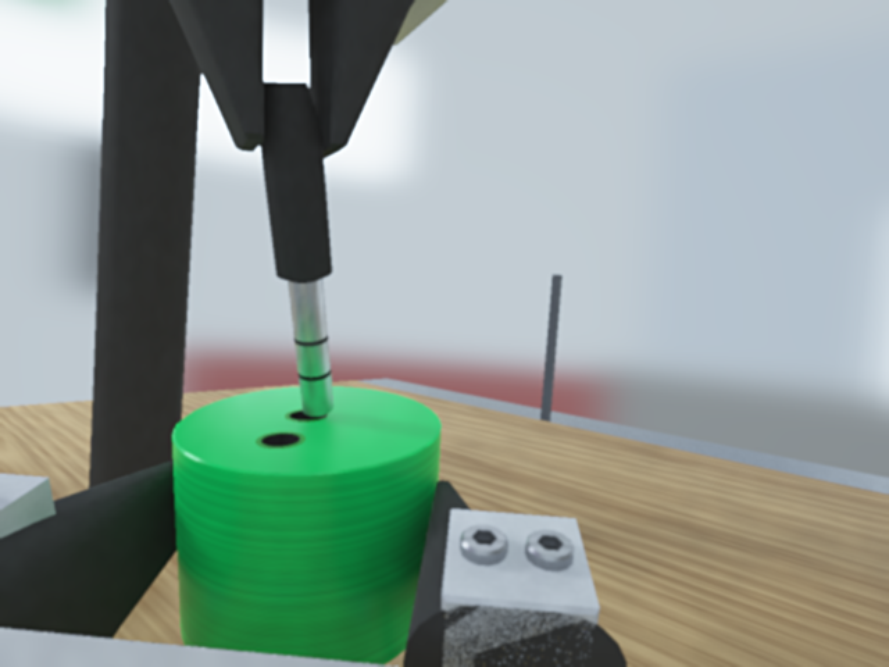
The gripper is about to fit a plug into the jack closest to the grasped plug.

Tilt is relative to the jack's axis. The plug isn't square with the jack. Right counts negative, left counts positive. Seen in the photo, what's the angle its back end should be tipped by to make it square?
-5°
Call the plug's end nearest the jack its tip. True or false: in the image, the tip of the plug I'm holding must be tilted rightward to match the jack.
False
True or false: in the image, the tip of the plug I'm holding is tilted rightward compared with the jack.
True
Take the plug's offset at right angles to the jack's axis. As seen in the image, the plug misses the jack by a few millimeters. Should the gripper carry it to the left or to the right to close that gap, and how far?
To the left, 2.4 mm
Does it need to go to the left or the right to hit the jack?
left
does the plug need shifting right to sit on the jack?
no
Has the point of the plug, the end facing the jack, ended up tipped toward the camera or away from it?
Away from it
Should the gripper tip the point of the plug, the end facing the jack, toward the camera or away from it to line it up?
Toward the camera
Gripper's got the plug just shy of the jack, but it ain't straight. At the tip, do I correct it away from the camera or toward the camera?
Toward
